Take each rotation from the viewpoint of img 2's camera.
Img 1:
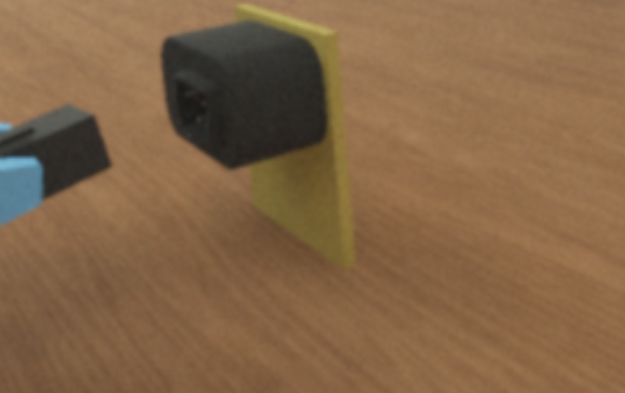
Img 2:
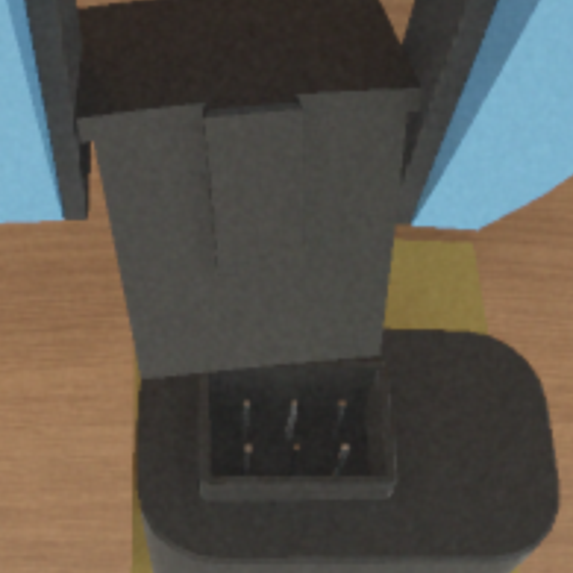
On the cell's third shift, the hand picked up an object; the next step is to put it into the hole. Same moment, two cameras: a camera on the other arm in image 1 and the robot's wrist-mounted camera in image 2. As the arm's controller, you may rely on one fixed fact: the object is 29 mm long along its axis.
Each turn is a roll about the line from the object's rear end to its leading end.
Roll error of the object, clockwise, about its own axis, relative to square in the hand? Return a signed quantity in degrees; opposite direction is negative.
-4
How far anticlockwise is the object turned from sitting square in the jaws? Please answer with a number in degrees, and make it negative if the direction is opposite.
4
